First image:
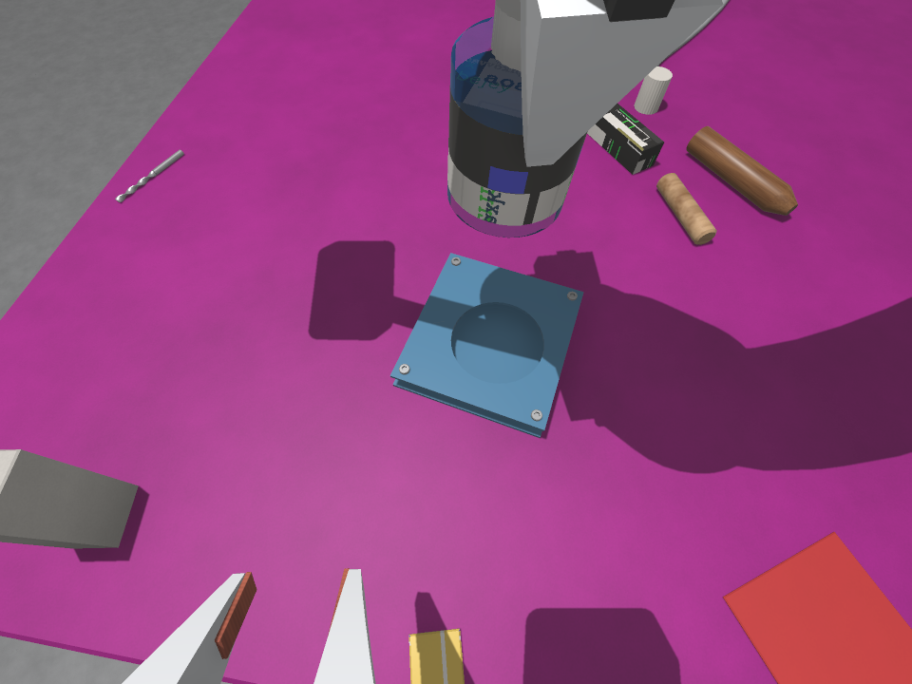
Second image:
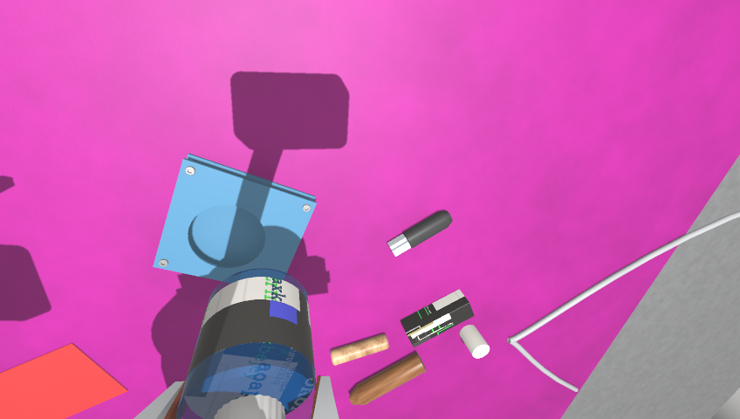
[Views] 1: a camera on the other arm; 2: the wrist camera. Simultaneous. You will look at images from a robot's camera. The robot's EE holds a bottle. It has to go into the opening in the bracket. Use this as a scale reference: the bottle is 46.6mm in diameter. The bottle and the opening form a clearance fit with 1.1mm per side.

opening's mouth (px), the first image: (497, 340)
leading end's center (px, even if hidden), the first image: (504, 197)
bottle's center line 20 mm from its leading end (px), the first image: (511, 155)
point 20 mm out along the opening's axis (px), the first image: (501, 320)
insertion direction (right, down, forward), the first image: [0.00, 0.48, 0.87]
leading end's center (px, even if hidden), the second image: (260, 304)
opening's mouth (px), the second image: (227, 237)
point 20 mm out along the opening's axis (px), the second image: (222, 253)
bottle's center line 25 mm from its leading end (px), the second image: (256, 344)
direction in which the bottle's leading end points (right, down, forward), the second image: [-0.23, -0.45, 0.86]
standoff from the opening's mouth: 73.0 mm
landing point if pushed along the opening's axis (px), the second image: (267, 233)
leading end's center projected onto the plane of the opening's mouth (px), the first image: (491, 300)
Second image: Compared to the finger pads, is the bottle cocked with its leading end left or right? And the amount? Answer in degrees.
12 degrees left
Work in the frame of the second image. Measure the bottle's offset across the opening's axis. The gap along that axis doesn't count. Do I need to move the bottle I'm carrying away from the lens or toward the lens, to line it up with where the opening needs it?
I need to move it away from the lens.
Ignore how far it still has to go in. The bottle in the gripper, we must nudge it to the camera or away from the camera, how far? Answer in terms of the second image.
Away from the camera, 8.1 mm.
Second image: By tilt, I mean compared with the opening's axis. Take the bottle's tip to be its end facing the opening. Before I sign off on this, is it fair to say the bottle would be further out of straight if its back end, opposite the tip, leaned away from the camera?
Yes
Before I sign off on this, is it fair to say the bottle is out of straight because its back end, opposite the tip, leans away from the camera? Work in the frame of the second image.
Yes
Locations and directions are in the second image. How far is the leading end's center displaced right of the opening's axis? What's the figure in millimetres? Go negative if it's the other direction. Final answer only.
24.5
